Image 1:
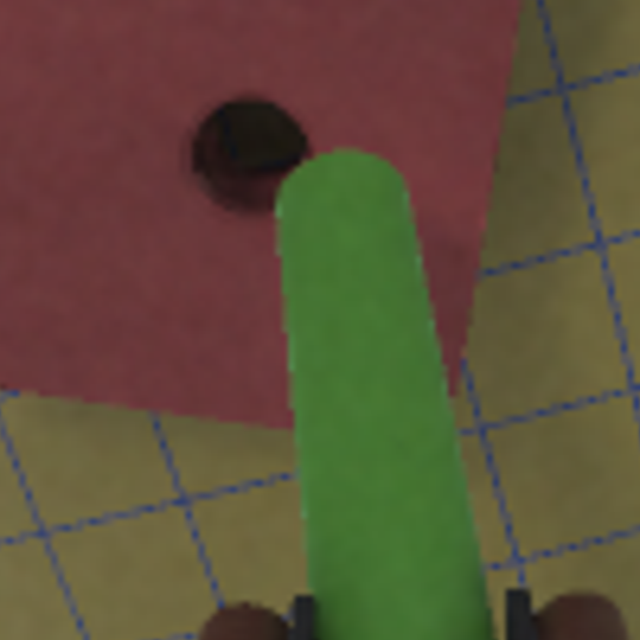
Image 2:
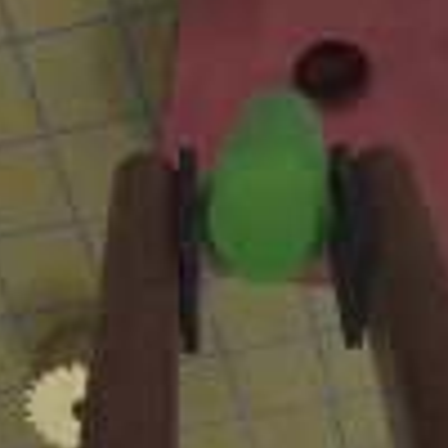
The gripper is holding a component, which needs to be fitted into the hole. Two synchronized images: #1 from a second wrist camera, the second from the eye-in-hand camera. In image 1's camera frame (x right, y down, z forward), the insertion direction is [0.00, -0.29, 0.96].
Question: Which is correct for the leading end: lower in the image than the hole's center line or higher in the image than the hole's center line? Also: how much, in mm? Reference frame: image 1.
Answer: higher, 0.5 mm

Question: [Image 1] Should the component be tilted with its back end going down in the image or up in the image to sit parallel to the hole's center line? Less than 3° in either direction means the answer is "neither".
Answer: up

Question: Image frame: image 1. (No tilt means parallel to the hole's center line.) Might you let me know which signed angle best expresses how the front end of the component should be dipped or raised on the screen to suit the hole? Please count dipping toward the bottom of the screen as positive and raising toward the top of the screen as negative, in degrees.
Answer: +20°
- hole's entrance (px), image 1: (249,160)
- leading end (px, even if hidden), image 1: (341,197)
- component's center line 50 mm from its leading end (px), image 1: (381,478)
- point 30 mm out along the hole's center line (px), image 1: (228,216)
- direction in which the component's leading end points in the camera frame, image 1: [-0.10, -0.61, 0.79]
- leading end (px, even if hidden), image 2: (277,129)
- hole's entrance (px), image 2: (332,79)
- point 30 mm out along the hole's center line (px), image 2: (351,144)
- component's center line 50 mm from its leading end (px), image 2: (271,170)
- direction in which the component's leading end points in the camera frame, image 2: [0.11, 0.04, 0.99]
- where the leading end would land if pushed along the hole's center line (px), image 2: (270,80)
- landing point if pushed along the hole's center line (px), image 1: (345,156)
